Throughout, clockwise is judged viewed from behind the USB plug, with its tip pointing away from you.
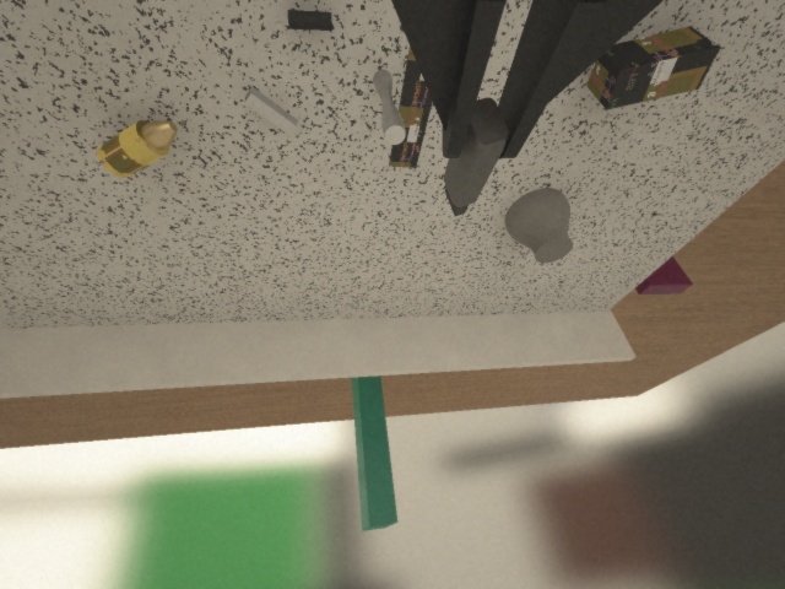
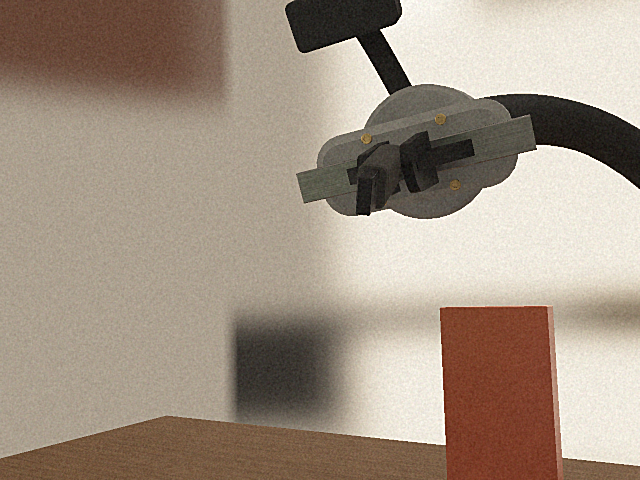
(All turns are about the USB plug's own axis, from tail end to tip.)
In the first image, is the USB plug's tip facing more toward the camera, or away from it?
away
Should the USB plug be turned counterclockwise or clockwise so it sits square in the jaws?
clockwise
